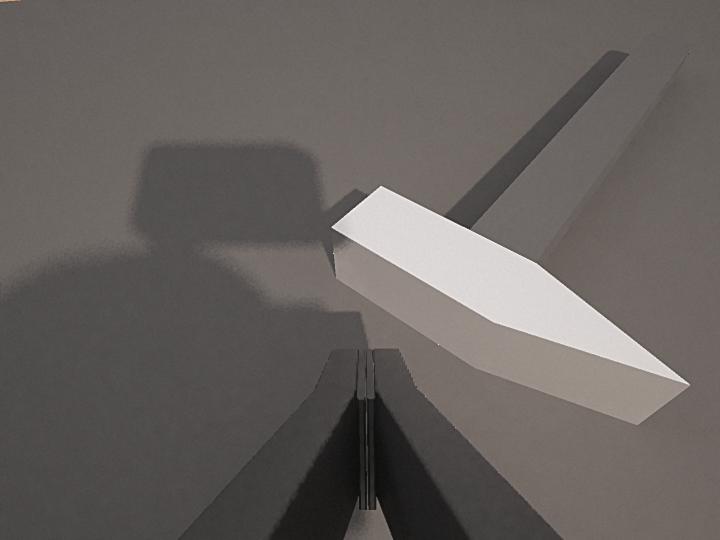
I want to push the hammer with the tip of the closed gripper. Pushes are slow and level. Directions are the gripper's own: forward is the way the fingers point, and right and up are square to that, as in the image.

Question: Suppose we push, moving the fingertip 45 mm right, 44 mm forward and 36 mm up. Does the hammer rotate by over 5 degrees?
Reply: No

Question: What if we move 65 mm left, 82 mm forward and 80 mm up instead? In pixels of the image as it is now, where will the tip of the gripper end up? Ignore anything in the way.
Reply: [199, 112]
